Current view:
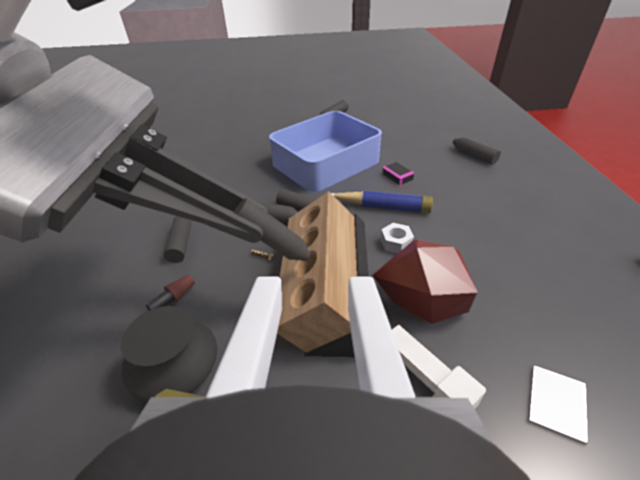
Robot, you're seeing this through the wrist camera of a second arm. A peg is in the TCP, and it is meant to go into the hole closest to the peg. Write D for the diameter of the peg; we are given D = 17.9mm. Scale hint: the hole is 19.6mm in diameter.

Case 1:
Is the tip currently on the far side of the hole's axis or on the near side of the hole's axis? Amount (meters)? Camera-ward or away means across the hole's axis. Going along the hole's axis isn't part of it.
0.0047 m to the near side

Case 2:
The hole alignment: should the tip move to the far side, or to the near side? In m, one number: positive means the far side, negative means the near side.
0.0047

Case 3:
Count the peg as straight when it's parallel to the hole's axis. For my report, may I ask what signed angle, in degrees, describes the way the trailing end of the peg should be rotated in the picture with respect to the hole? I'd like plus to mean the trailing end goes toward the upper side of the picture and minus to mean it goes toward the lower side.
+4°

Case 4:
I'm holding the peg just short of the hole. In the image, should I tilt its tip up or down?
Down

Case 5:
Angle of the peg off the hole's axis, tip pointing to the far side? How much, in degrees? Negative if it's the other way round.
-6

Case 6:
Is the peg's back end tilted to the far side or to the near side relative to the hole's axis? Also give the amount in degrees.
6° to the far side

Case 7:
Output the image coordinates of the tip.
(306, 257)

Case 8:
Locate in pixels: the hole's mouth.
(305, 263)

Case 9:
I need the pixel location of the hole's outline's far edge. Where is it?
(300, 259)

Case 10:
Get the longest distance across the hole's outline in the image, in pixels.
27

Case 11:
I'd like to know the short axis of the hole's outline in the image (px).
13

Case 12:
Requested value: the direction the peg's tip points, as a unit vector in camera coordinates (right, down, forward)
[0.74, 0.55, 0.39]

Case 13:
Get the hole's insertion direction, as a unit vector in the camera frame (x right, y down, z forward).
[0.65, 0.58, 0.48]

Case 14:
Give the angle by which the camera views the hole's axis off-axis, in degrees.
60

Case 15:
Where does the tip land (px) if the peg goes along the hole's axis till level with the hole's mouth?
(311, 261)
